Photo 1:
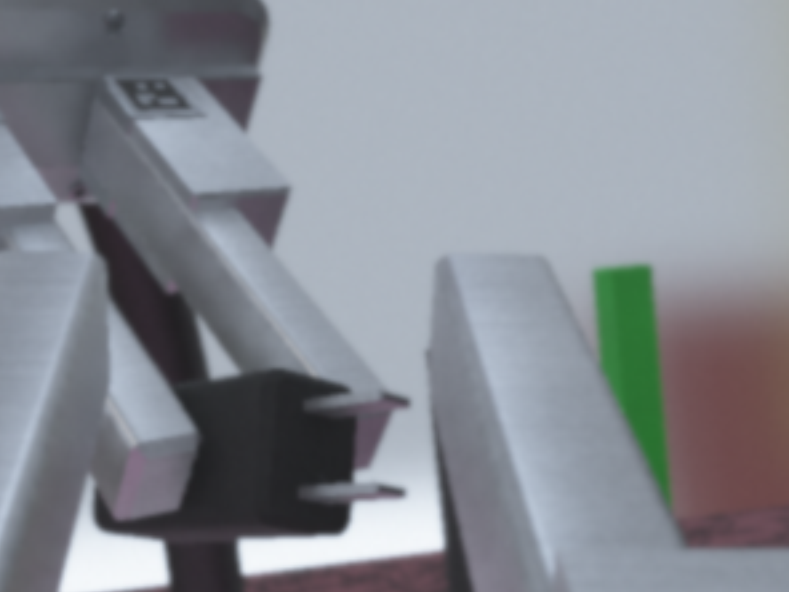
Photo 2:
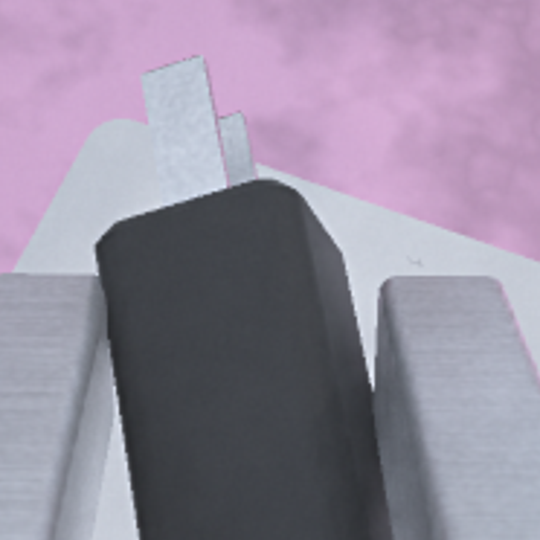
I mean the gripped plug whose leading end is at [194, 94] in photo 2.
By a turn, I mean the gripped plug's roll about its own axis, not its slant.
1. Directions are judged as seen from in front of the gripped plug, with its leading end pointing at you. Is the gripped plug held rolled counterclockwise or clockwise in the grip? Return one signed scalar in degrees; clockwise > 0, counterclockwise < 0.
+18
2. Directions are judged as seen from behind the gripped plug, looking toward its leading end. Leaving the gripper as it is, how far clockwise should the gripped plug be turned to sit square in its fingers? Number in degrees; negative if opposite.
+18
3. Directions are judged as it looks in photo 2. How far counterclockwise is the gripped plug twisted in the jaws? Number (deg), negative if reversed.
+18
